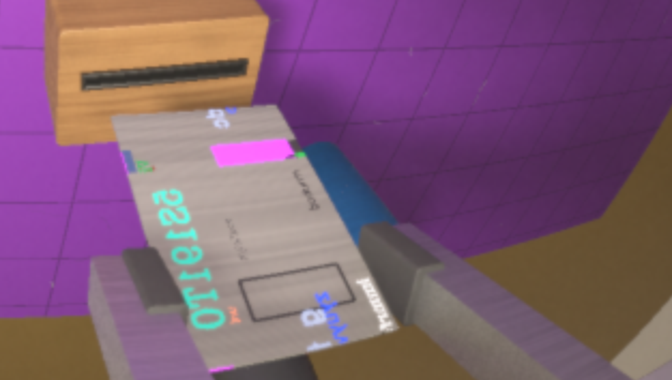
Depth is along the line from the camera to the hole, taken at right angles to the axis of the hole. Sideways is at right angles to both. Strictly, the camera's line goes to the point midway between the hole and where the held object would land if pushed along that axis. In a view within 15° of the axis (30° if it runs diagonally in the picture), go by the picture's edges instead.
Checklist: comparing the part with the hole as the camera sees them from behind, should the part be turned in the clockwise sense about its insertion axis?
No

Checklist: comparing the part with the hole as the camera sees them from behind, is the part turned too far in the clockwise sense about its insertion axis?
Yes

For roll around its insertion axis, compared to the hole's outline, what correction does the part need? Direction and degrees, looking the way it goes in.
Counterclockwise 3°

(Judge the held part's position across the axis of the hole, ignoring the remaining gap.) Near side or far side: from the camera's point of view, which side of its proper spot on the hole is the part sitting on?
Near side

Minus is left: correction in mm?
-3.9 mm

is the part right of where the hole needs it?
yes
